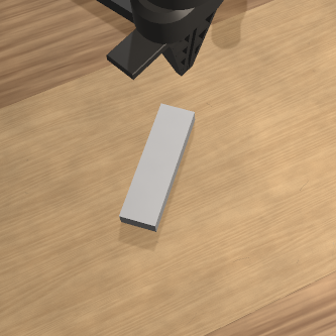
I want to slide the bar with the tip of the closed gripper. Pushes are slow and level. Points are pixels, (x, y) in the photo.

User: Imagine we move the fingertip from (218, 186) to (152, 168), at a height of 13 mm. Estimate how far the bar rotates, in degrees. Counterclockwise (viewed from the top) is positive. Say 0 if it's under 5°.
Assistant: -22
